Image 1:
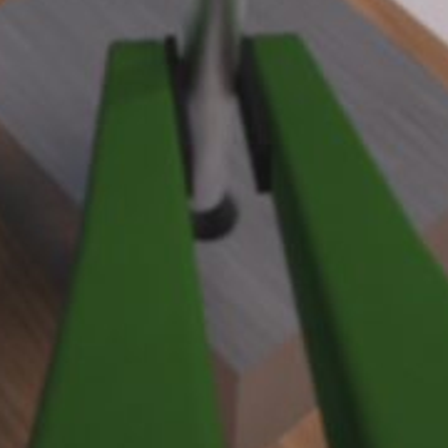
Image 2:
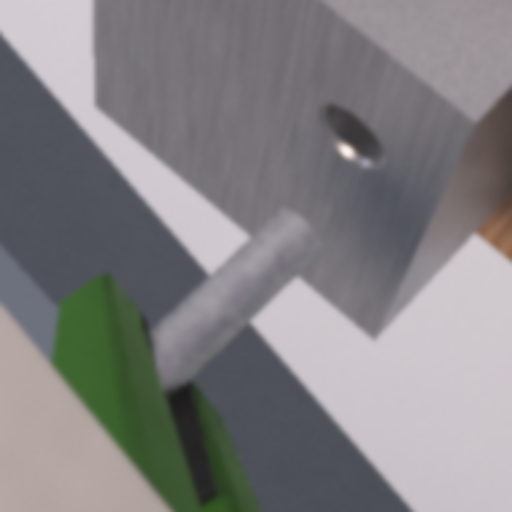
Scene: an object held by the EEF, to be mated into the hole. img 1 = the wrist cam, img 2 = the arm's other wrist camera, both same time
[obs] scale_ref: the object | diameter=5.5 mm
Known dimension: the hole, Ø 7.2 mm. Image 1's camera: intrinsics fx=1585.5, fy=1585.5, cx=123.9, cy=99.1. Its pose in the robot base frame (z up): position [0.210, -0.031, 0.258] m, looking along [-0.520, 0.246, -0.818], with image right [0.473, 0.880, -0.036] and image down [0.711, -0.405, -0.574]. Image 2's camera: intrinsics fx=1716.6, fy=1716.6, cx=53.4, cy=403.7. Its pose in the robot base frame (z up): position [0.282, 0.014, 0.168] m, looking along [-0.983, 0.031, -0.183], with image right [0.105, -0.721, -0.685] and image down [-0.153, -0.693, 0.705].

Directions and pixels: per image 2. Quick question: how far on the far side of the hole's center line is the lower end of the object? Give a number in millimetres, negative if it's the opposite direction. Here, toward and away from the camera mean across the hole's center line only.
-3
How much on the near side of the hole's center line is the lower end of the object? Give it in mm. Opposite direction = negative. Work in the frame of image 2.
3
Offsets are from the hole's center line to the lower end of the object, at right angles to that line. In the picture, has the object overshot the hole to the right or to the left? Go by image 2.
It has overshot to the right.
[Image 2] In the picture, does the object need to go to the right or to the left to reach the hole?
It needs to go to the left.
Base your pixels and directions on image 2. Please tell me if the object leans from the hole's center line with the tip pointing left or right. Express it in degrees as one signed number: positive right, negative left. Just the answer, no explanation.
2
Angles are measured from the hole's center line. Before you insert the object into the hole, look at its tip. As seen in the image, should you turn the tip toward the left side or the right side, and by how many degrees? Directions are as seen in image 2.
The left side, 2 degrees
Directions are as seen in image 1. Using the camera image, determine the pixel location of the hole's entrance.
(204, 211)
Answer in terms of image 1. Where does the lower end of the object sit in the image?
(198, 189)
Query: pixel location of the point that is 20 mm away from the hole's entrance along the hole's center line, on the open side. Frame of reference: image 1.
(205, 112)
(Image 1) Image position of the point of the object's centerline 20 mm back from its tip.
(207, 79)
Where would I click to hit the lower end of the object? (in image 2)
(300, 231)
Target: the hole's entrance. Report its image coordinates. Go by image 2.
(351, 136)
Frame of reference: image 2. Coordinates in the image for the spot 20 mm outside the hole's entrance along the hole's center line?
(210, 282)
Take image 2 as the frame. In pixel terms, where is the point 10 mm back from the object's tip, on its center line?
(224, 303)
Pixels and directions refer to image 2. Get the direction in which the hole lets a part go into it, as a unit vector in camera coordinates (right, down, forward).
[0.69, -0.70, 0.18]
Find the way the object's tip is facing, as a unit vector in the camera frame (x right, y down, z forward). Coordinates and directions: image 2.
[0.71, -0.67, 0.20]
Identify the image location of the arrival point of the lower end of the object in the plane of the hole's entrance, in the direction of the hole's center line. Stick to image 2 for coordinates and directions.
(381, 146)
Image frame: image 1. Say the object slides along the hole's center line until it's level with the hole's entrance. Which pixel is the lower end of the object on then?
(197, 242)
